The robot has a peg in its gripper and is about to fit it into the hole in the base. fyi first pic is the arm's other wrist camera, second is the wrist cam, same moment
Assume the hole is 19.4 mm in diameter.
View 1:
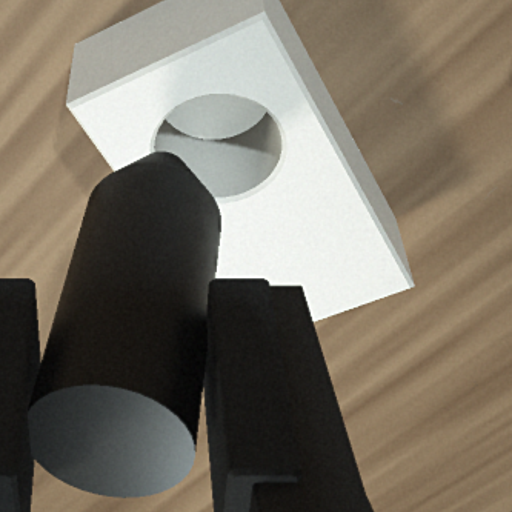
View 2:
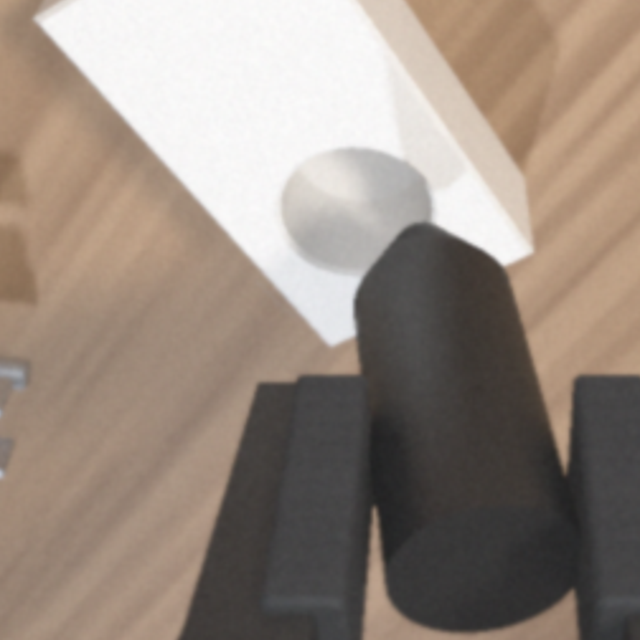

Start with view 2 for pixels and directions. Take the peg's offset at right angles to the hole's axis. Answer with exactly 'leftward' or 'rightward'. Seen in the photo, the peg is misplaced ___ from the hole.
rightward
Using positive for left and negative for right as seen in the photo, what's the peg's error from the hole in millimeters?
-8.3 mm
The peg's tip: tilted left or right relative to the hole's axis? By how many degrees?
left, 6.8 degrees
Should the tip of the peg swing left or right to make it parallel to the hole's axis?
right
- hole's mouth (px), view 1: (218, 150)
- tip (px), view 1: (163, 170)
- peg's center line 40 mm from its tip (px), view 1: (121, 378)
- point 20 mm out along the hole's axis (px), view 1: (224, 238)
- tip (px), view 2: (421, 244)
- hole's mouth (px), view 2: (356, 213)
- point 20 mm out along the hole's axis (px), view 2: (349, 317)
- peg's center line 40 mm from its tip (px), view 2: (471, 494)
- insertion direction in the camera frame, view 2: [-0.04, -0.61, 0.80]
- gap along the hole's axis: 5.9 mm
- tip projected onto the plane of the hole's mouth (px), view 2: (421, 216)
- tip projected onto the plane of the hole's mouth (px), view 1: (163, 146)
